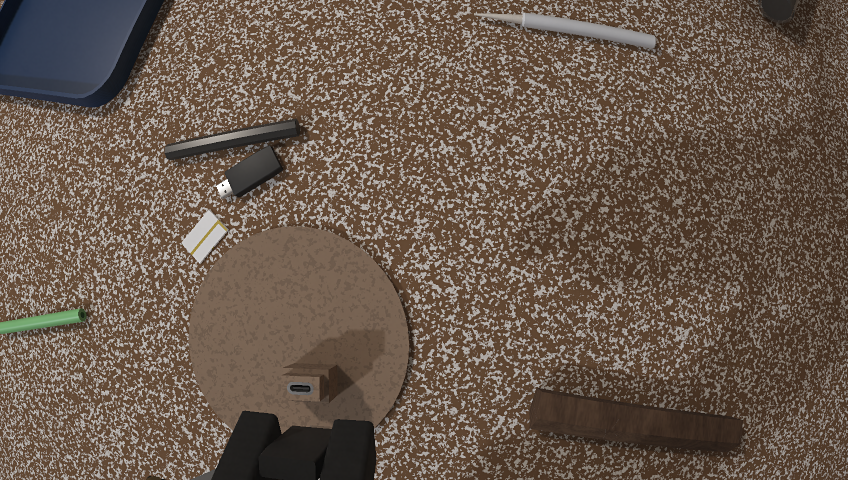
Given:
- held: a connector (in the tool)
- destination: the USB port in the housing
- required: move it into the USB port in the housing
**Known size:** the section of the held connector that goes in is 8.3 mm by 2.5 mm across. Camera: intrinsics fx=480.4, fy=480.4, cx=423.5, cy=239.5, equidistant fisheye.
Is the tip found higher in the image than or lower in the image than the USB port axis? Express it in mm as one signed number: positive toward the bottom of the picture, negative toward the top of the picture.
2.6

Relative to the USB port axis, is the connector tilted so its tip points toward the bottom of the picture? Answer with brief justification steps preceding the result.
Tip at x=322, y=430
30 mm back along its center line: x=290, y=465
If it were straight, that would be at x=292, y=461
The difference has a component of 3.4 px toward the bottom of the picture
At about 4.12 px/mm, that's 3.4 / 4.12 = 0.8 mm
Its tail end leans asin(0.8 / 30) = 2° that way, so its tip points toward the top of the picture
Answer: no
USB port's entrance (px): x=300, y=388
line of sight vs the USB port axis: 19°
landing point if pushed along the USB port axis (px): x=352, y=397
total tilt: 2°
